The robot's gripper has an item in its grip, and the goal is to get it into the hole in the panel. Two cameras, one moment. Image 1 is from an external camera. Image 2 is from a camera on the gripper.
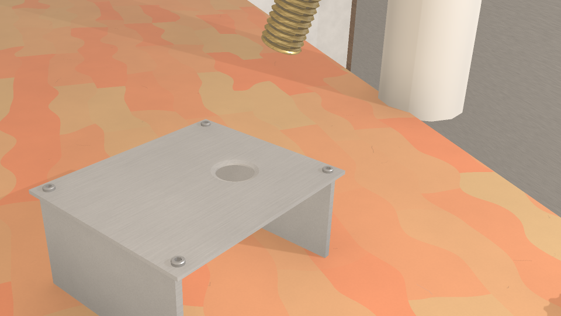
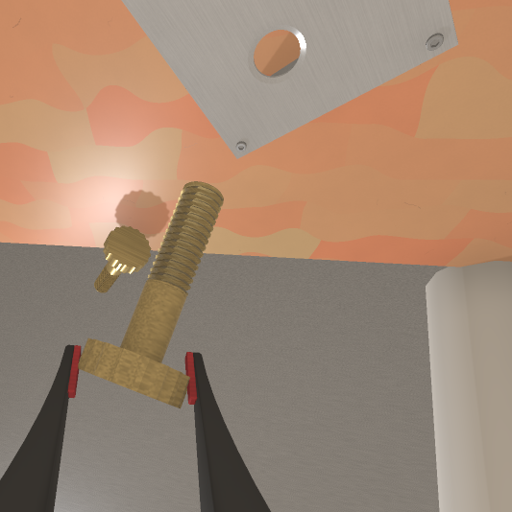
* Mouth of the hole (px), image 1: (234, 170)
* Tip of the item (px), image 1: (280, 45)
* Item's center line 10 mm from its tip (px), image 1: (290, 20)
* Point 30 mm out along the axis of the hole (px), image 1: (235, 105)
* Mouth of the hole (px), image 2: (276, 56)
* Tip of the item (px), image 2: (203, 193)
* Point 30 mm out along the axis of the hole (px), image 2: (267, 106)
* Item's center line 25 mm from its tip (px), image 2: (179, 255)
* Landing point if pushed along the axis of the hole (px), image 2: (227, 90)
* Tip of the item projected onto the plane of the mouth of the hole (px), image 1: (275, 186)
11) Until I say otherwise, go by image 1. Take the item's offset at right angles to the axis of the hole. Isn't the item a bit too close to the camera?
Yes
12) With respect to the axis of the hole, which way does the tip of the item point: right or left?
Left
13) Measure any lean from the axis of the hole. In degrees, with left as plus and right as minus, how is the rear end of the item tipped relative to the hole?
-18°
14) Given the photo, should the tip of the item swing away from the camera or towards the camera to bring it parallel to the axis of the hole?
Towards
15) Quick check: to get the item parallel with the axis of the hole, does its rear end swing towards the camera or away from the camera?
Away
